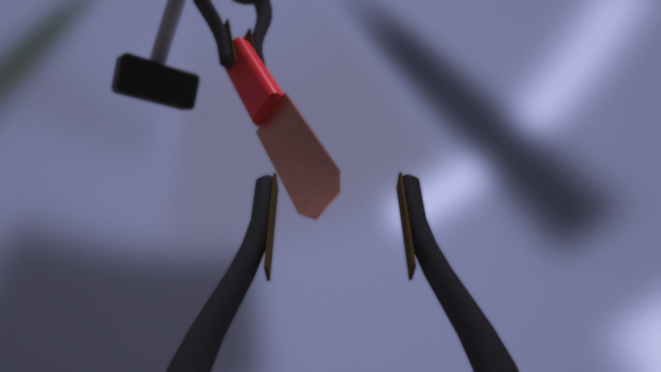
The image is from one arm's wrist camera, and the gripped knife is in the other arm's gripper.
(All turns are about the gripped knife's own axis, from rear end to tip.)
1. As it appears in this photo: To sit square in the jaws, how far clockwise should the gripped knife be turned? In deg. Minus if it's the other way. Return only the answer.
-10
